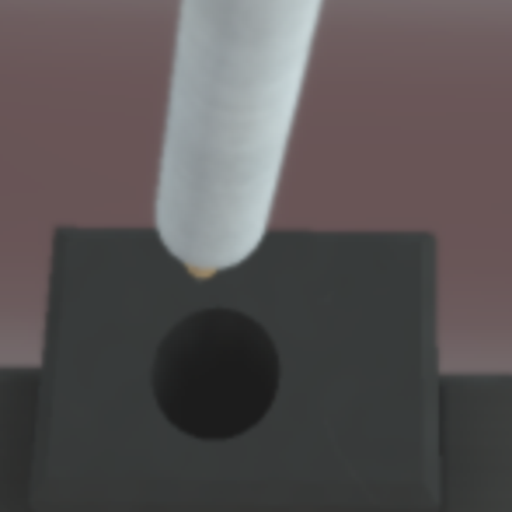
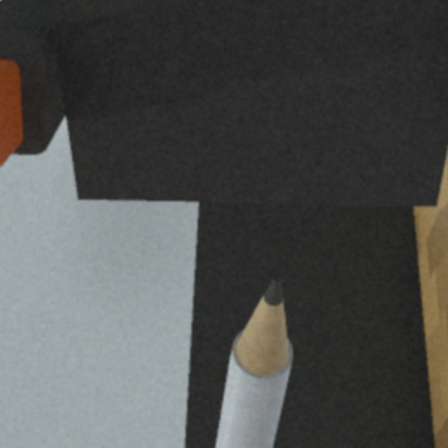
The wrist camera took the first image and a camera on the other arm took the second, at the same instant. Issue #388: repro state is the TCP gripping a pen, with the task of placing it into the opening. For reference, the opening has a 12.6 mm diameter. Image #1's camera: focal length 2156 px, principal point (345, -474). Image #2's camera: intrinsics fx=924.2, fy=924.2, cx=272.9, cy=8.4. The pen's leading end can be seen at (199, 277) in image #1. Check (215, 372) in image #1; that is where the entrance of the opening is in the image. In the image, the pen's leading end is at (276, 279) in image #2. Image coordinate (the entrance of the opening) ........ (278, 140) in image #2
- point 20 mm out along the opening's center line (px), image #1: (208, 304)
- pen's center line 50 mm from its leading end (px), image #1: (241, 47)
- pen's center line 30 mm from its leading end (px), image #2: (252, 403)
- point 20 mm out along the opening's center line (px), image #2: (273, 249)
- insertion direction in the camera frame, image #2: [0.02, -0.81, -0.59]
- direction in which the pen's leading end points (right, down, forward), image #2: [0.12, -0.81, -0.57]
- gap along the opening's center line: 26.6 mm
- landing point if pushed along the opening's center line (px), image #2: (282, 139)
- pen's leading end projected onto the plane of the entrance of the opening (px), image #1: (210, 370)

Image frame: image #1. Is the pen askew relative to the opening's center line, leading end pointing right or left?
left

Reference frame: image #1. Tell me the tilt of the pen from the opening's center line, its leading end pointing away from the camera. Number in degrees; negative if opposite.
2

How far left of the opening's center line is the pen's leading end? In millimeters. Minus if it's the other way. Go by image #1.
0.5
